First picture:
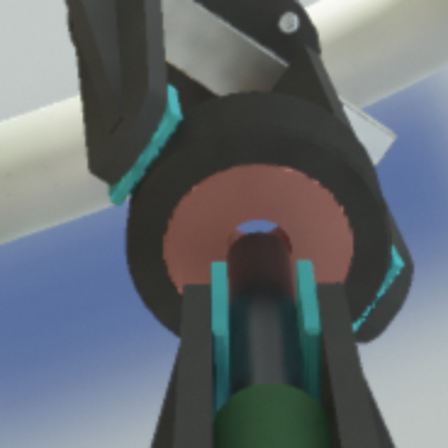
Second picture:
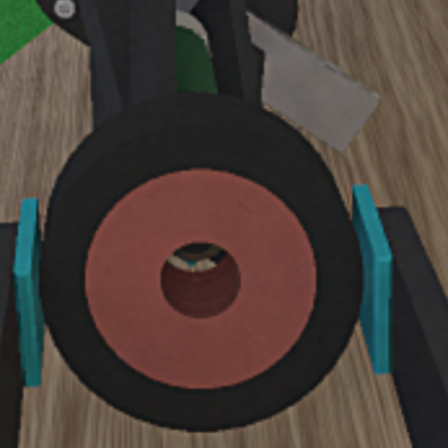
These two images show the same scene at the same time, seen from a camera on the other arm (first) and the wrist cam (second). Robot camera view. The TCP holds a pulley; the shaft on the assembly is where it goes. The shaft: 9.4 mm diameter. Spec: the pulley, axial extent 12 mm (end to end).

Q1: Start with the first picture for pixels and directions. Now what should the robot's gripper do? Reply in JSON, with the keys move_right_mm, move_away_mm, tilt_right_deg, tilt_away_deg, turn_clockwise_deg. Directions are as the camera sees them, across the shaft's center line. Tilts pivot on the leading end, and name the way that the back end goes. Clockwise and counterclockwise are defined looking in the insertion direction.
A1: {"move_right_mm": -0.1, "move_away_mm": 0.1, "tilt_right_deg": 0, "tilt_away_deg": 0, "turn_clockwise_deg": 0}
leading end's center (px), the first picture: (258, 249)
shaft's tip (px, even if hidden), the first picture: (257, 252)
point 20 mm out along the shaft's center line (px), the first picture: (253, 183)
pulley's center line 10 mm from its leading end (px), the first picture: (255, 213)
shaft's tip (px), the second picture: (194, 235)
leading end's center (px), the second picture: (194, 235)
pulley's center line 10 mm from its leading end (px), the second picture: (199, 272)
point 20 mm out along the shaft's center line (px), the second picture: (203, 312)
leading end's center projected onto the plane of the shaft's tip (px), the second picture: (194, 233)
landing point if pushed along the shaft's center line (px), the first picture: (258, 251)
